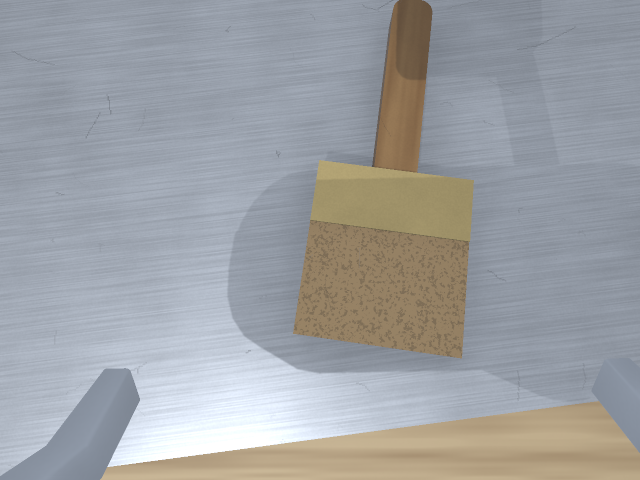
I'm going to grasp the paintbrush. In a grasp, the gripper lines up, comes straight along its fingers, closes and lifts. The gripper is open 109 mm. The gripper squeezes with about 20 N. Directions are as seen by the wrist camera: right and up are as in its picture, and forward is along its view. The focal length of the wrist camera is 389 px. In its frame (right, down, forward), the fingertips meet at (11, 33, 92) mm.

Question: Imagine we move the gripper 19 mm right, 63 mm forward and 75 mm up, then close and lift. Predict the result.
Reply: The fingers miss it, and close on air.

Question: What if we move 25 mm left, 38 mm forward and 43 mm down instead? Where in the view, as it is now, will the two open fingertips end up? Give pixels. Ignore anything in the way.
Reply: (112, 472) and (440, 466)

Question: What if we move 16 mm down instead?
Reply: (135, 452) and (597, 443)
